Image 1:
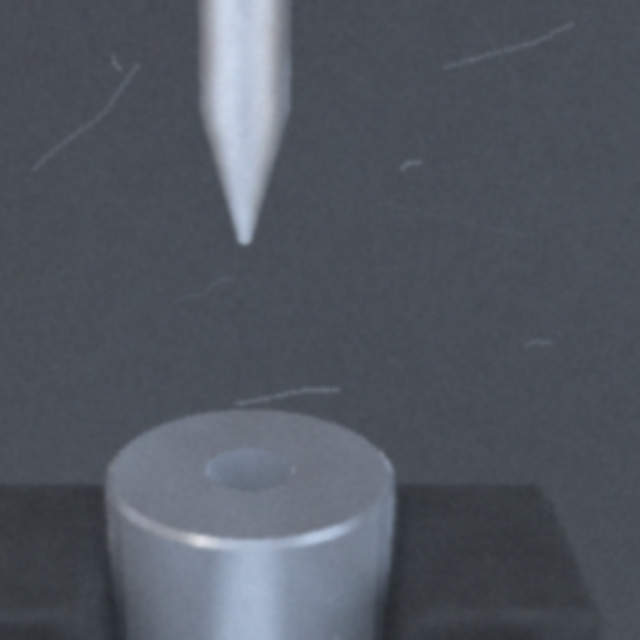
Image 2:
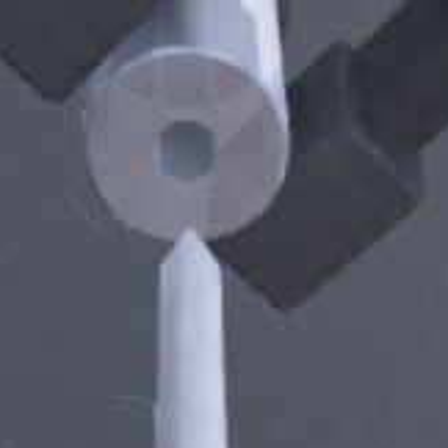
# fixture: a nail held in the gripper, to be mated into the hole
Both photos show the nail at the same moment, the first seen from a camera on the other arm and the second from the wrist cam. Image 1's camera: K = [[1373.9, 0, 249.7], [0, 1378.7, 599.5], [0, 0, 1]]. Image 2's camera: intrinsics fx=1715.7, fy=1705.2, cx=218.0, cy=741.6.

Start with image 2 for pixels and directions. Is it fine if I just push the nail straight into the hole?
Yes. It's lined up and straight, so guide it straight in.
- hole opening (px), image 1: (250, 469)
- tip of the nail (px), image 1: (244, 240)
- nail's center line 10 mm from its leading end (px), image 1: (244, 32)
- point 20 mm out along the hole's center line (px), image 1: (250, 101)
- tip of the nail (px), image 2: (189, 232)
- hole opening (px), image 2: (186, 151)
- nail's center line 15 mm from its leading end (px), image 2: (190, 339)
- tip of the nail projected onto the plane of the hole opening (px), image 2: (188, 153)
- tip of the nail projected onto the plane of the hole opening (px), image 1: (245, 469)
